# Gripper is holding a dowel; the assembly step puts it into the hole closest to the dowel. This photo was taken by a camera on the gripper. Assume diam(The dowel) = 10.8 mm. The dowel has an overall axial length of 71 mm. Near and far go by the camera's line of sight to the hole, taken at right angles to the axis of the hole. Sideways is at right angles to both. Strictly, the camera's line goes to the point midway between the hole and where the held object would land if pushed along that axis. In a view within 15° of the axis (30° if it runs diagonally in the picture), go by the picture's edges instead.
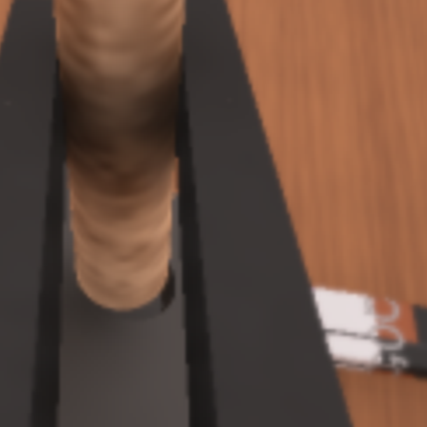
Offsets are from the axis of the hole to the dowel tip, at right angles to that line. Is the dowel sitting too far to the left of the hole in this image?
Yes

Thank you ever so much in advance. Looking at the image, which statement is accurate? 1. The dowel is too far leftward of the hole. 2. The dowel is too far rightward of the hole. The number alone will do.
1

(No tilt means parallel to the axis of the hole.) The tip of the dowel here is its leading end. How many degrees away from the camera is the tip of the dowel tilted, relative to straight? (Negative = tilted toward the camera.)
15.1°

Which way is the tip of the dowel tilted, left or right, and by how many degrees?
Right, 13.2 degrees

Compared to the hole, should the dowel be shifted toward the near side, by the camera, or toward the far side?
Toward the far side, 1.8 mm.

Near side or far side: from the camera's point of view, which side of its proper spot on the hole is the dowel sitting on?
Near side

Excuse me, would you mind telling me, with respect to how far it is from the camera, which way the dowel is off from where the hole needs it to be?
Too near the camera
